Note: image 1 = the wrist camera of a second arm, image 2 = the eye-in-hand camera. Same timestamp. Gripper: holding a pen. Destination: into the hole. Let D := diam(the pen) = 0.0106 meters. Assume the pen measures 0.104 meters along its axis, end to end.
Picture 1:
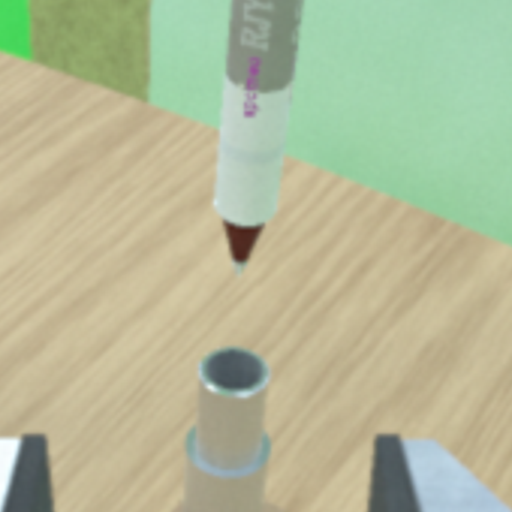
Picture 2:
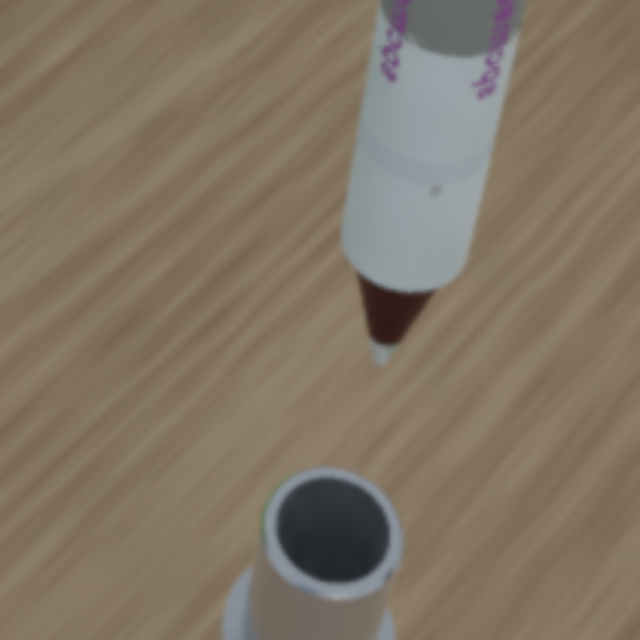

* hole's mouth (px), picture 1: (234, 369)
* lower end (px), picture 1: (238, 273)
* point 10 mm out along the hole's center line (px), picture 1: (237, 332)
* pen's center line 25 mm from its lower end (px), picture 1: (249, 165)
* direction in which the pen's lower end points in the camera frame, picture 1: [-0.06, 0.60, 0.80]
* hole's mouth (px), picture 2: (332, 529)
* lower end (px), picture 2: (380, 360)
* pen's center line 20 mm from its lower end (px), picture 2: (409, 212)
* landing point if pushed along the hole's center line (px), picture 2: (344, 506)
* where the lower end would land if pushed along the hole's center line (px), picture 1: (229, 379)
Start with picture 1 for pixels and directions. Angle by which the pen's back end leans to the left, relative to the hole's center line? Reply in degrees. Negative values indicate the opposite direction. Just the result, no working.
-1
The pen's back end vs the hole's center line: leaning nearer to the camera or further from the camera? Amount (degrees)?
nearer, 5 degrees
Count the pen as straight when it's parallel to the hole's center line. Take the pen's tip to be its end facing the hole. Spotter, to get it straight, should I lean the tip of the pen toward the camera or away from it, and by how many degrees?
Toward the camera, 5°
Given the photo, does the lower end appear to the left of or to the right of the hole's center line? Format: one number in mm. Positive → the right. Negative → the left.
-0.7
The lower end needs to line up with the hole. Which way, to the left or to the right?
right
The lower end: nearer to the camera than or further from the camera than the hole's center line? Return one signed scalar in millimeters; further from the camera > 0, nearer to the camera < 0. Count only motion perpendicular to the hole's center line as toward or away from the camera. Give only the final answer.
-2.7
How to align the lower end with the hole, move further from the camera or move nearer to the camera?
further
